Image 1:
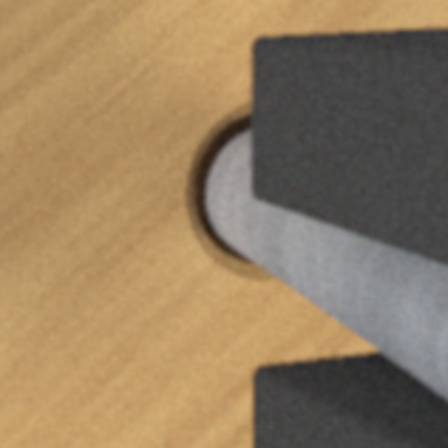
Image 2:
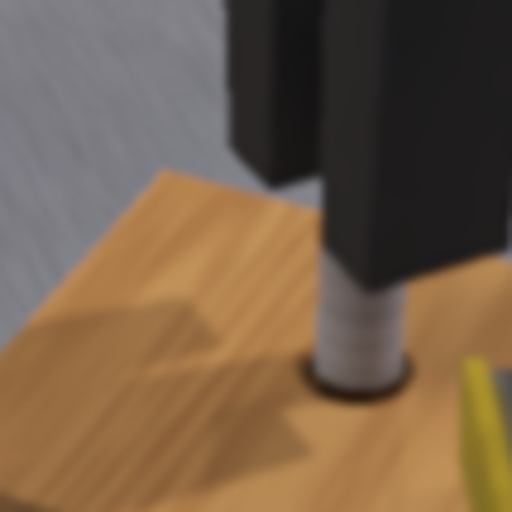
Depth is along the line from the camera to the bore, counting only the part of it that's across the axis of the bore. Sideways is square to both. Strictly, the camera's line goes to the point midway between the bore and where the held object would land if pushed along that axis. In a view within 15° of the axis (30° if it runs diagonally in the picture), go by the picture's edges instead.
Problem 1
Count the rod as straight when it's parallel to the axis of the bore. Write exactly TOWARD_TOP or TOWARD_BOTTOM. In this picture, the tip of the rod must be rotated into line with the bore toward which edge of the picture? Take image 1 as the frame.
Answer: TOWARD_BOTTOM
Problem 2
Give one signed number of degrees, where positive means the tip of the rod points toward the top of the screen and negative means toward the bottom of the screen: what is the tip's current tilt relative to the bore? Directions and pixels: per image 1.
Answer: 5
